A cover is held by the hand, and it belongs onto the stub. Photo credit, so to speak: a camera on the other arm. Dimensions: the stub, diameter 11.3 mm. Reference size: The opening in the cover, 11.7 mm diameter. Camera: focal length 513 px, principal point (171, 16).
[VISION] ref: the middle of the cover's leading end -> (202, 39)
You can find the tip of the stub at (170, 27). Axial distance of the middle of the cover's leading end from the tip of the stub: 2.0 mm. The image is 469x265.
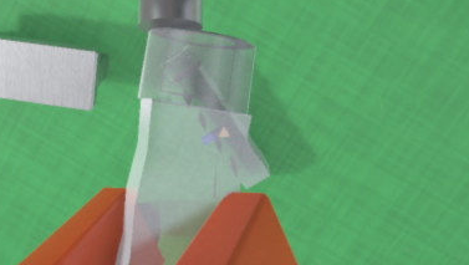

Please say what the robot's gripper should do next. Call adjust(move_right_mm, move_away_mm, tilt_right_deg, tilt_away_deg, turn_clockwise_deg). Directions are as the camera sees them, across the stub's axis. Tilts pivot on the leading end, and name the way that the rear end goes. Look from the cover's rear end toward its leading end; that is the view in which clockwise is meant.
adjust(-5.5, -0.2, 8, -7, 0)
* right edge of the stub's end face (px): (202, 27)
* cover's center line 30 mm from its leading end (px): (175, 221)
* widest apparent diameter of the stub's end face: 65 px
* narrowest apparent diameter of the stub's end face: 18 px
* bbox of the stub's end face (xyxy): [137, 17, 202, 35]
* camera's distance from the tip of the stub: 8.9 cm
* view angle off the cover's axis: 81 degrees
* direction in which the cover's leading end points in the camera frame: [0.16, -0.97, 0.18]
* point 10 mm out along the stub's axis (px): (169, 84)
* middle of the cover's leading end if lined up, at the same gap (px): (169, 38)
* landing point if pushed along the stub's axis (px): (202, 27)
